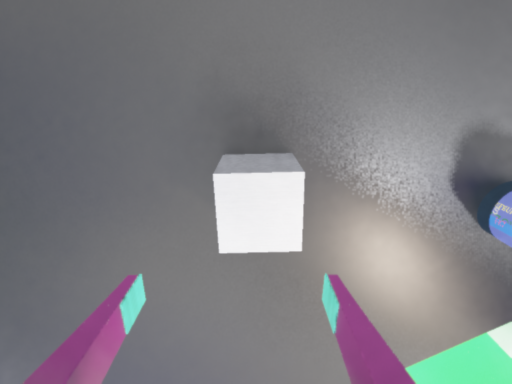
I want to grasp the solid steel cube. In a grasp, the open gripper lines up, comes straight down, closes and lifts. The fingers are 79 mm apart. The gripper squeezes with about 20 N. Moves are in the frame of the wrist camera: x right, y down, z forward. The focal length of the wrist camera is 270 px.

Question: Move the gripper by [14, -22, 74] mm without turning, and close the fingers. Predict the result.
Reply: The fingers miss it, and close on air.

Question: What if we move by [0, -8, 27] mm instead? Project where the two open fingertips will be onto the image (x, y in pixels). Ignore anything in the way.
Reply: [164, 255] and [311, 255]

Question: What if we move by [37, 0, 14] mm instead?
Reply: [231, 276] and [391, 276]

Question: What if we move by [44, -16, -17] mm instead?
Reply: [241, 259] and [450, 259]

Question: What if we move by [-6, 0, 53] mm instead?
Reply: [168, 257] and [292, 257]
